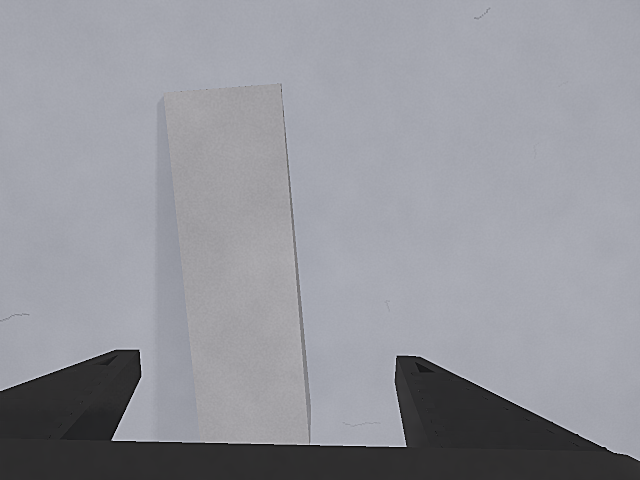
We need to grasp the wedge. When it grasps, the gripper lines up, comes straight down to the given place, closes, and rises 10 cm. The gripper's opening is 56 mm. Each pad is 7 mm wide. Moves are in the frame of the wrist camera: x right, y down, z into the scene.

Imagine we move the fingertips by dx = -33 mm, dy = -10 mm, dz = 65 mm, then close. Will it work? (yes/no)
no

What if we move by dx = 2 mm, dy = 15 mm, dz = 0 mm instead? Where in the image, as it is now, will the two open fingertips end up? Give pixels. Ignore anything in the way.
(150, 429) and (405, 435)

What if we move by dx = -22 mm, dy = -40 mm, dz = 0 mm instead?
(41, 179) and (296, 186)

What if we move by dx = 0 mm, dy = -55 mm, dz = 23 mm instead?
(169, 133) and (383, 139)
